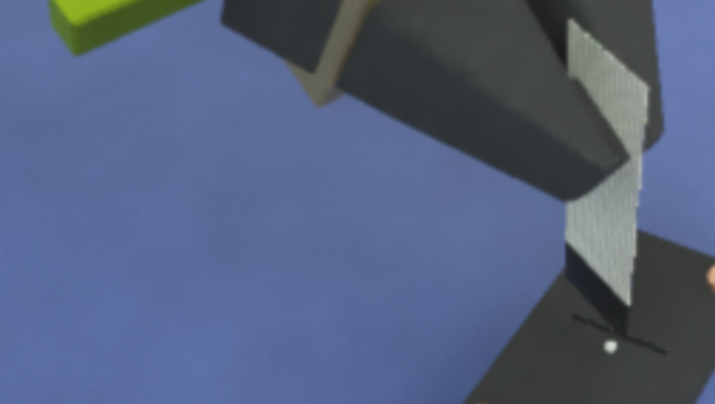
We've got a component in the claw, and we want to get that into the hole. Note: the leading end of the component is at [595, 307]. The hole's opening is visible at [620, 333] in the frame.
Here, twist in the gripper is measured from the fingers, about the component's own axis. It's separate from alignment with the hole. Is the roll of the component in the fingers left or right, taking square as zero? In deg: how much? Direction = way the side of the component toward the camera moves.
8° left

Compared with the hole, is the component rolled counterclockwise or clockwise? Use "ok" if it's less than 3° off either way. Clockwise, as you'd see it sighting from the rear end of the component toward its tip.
clockwise

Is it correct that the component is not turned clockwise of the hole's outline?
No
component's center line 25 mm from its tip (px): [599, 210]
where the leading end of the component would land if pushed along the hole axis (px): [595, 323]

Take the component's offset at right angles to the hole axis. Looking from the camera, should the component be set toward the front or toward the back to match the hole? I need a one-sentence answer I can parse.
It should be set toward the front.

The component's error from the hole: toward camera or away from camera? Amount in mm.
Away from camera, 2.5 mm.
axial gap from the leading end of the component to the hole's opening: 4.5 mm
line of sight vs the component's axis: 40°

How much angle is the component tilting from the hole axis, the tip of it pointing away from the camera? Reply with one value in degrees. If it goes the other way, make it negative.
1

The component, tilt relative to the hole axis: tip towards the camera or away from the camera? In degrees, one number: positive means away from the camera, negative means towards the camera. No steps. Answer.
1
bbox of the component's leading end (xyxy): [565, 276, 625, 340]
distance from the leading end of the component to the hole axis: 5.3 mm
